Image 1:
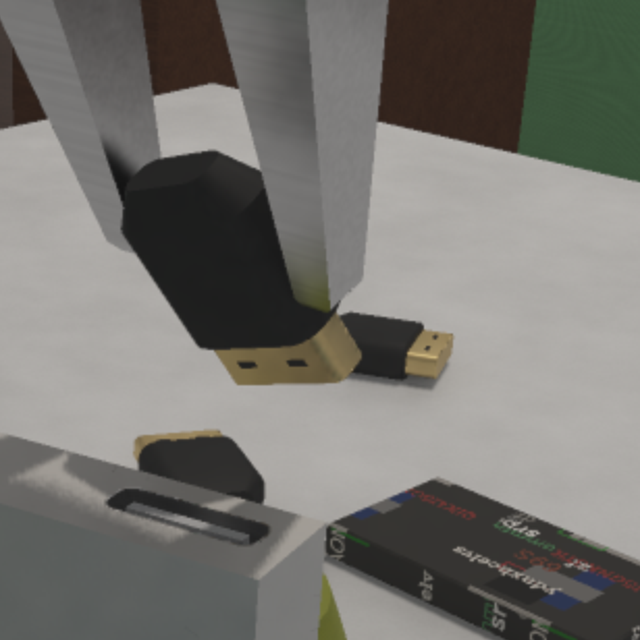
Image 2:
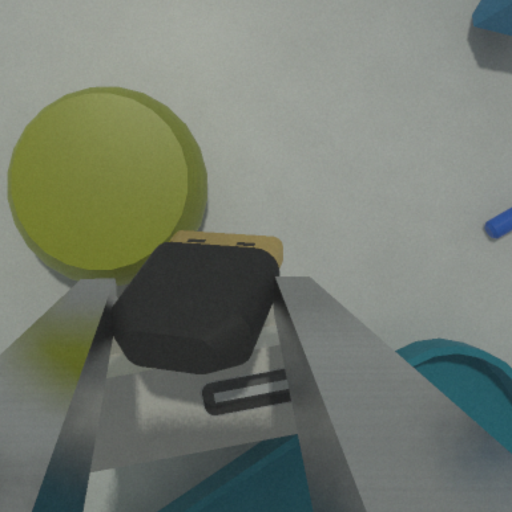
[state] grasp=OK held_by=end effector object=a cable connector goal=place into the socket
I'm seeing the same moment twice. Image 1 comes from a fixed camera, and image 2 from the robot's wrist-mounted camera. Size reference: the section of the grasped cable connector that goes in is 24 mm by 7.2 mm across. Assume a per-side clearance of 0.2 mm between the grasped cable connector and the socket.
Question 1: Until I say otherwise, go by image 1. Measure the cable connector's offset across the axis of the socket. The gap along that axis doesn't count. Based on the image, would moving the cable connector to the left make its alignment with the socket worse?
No
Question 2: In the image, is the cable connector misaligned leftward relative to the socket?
No
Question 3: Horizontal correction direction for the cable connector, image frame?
left
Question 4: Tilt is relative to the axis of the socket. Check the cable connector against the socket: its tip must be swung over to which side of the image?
Left
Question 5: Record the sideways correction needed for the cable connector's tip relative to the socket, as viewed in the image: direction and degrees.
Left, 32°
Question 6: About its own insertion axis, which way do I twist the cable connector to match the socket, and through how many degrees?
Counterclockwise, through 11 degrees.
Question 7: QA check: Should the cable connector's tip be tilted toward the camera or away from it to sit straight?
The tip should be tilted 12° toward the camera.
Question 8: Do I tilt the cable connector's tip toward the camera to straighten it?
Yes.
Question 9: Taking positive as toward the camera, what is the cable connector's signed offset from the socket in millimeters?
-30.3 mm
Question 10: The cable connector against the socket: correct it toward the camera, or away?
toward the camera
